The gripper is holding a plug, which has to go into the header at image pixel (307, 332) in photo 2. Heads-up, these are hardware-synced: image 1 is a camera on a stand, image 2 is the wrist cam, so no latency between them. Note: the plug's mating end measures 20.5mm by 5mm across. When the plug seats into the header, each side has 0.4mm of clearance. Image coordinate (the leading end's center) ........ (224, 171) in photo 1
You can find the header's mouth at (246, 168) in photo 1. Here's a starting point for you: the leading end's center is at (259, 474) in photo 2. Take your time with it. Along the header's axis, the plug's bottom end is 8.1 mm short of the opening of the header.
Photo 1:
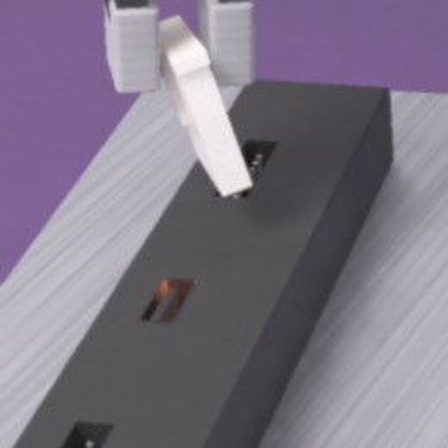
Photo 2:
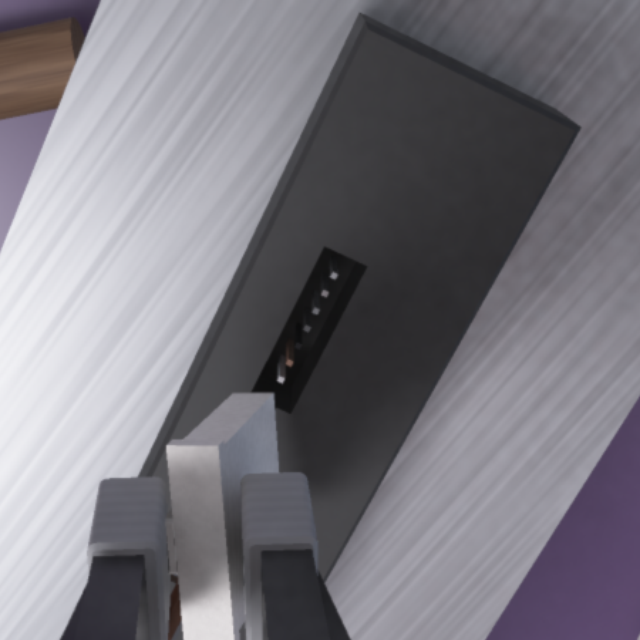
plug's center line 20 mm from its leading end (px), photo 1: (184, 62)
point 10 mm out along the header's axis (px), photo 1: (241, 116)
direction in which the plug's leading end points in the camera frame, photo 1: [0.24, 0.84, 0.49]
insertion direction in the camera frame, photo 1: [0.01, 0.84, 0.54]
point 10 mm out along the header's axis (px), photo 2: (307, 359)
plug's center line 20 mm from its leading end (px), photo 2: (212, 533)
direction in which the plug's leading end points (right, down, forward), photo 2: [0.26, -0.24, 0.93]
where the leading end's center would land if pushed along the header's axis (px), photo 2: (262, 447)
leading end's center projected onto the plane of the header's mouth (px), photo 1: (229, 214)

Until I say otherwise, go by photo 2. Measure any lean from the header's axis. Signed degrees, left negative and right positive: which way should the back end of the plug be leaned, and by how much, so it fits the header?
+13°

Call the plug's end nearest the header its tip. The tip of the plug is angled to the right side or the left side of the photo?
It is angled to the right side.

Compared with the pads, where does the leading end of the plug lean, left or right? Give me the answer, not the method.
right

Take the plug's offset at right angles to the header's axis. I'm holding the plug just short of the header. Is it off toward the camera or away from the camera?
It's off away from the camera.

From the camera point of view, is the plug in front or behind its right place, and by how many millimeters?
Behind, 16 mm

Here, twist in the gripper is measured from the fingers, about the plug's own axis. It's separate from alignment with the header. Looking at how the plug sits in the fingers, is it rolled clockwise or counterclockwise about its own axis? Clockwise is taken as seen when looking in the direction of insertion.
counterclockwise

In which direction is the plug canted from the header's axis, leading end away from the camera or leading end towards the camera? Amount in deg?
away, 6 degrees

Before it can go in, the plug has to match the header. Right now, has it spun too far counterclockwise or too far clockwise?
counterclockwise

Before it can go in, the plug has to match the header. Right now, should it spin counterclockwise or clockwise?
clockwise

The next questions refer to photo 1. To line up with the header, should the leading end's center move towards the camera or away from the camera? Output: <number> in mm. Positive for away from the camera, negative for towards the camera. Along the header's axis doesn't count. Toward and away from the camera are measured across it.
16
